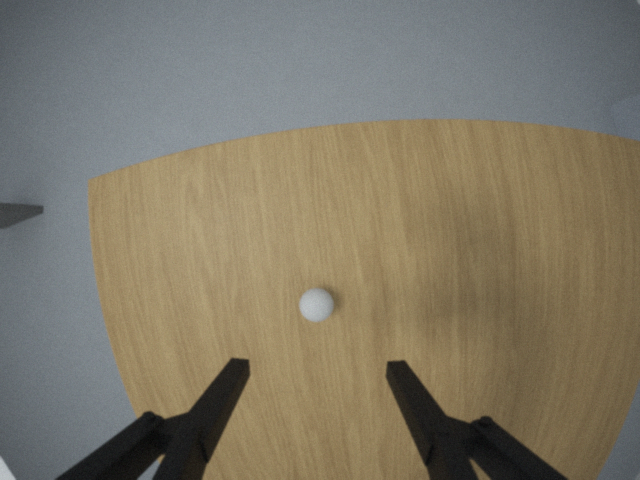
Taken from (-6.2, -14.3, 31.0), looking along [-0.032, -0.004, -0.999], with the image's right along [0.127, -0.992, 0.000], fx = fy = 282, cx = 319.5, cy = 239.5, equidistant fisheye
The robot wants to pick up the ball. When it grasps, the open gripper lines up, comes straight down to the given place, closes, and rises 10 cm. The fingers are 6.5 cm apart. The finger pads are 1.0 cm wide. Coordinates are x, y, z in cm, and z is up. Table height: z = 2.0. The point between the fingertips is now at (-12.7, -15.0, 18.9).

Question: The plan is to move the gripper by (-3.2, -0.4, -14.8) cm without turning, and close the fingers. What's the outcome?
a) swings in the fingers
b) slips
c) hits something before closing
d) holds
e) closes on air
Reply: e

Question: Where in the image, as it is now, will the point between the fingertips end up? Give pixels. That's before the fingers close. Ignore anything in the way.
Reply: (319, 329)

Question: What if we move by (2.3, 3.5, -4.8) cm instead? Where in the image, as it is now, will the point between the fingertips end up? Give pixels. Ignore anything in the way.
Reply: (267, 293)

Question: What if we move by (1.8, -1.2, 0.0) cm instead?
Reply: (349, 340)

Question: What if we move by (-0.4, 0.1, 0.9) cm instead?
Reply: (314, 387)

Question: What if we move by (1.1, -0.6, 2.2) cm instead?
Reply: (336, 374)
